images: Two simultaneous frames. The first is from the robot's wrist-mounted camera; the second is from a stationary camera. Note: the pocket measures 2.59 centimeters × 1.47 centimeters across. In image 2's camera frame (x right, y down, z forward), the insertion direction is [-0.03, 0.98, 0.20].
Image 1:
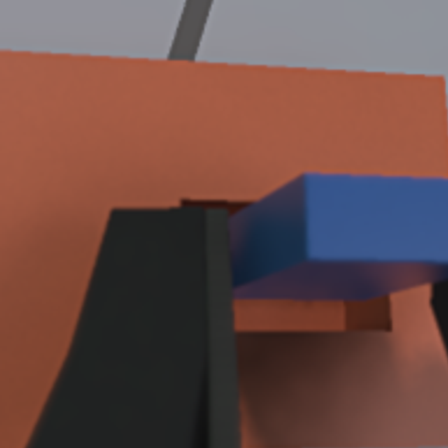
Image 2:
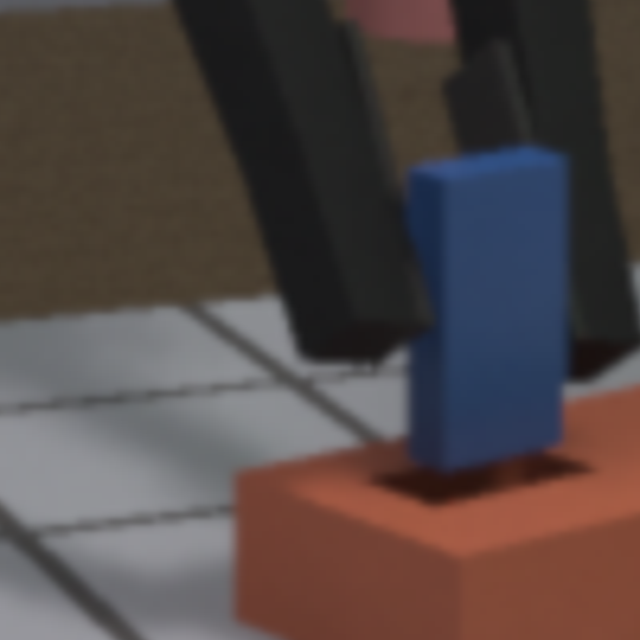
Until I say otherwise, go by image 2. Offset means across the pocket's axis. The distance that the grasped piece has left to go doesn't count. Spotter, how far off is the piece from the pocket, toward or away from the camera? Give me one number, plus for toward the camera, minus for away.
-0.9 mm

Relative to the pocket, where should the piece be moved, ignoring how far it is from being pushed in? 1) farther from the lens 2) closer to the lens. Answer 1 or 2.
2
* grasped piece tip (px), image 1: (285,266)
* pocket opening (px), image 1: (286,265)
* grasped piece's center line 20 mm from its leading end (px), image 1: (343,243)
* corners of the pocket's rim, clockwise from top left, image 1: (179,198), (384,205), (392,331), (179,330)
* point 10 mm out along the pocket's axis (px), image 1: (312,254)
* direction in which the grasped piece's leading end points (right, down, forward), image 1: [-0.26, 0.38, 0.89]
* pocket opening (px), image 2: (481,475)
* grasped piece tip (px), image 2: (485,452)
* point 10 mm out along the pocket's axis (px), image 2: (482,396)
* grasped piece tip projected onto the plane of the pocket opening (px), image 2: (485,473)
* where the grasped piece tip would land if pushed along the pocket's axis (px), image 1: (278,268)
